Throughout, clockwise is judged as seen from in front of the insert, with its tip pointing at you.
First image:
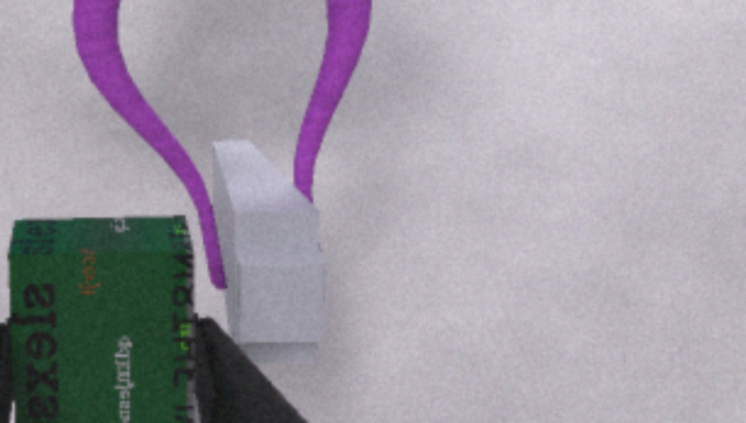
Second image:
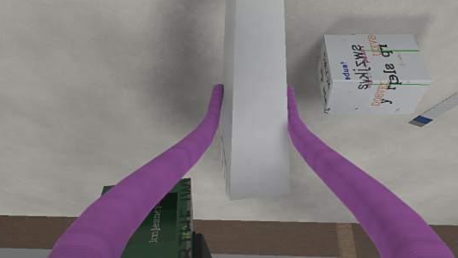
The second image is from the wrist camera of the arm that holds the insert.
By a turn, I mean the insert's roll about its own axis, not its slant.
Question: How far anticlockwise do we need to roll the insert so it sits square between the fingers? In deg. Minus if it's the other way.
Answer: 10
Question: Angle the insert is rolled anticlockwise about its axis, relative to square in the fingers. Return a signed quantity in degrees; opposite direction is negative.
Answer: -10
